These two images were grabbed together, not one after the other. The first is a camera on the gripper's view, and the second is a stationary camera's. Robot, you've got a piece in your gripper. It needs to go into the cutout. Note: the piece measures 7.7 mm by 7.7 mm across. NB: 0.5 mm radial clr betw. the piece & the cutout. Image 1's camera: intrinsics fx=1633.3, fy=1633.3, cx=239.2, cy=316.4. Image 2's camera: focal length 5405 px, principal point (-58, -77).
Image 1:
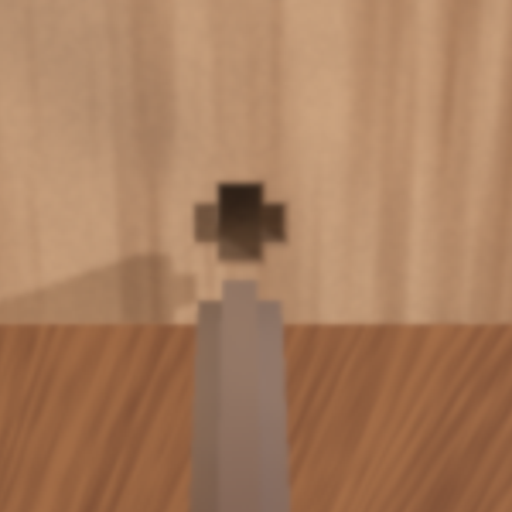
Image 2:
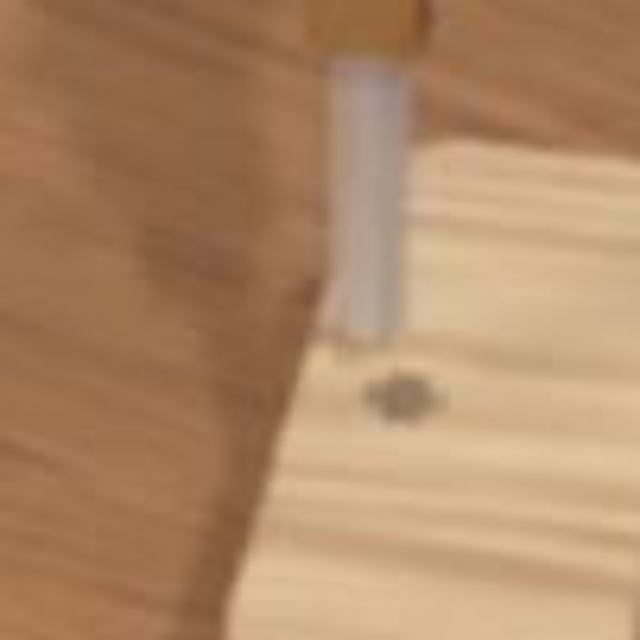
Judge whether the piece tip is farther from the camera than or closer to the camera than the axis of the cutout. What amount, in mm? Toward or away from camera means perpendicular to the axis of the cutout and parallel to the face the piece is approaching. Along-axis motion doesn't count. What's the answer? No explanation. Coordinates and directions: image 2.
0.6 mm farther
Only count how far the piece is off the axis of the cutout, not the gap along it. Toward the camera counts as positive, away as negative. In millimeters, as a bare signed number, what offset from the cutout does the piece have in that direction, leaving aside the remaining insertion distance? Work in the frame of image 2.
-0.6
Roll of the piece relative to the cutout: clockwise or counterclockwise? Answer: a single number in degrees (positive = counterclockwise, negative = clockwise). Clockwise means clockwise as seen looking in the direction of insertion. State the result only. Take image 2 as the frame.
0
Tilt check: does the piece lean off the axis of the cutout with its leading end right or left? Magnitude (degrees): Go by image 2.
0°
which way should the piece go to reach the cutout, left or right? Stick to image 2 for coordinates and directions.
right
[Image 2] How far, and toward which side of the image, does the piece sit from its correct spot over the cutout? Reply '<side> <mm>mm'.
left 4.0mm
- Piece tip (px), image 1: (239, 312)
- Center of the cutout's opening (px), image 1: (239, 224)
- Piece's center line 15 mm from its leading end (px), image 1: (239, 409)
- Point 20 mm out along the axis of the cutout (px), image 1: (239, 340)
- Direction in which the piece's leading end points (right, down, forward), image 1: [0.00, -0.55, 0.84]
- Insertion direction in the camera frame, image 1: [0.00, -0.55, 0.84]
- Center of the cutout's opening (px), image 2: (405, 395)
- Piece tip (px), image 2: (370, 322)
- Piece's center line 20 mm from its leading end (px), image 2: (371, 174)
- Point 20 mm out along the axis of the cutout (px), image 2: (407, 249)
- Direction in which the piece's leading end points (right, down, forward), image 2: [0.04, 0.83, 0.55]
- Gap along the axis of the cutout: 9.4 mm
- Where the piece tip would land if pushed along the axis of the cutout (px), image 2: (369, 390)
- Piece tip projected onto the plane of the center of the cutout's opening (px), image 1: (239, 259)
